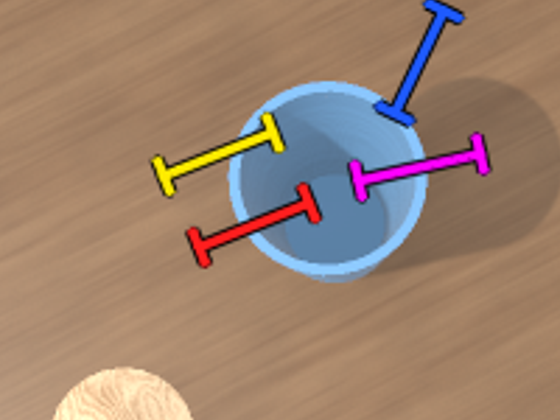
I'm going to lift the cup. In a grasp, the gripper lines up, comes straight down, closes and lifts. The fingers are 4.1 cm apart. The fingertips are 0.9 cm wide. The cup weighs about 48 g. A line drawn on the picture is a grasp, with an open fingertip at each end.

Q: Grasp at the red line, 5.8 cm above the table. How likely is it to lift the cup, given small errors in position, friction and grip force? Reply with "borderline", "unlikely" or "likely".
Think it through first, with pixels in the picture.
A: Open fingertips: (199, 247) and (309, 203)
Way in: clear.
The fingers overlap it by 2.5 cm from their tips.
Width at the pads: 0.6 cm
Once gripped, the pads press on it about 5° from head-on.
Weight: about 48 g
Center of mass: (332, 204), 2.9 cm horizontally from the middle of where it's gripped
The pads can hold that.
Answer: likely
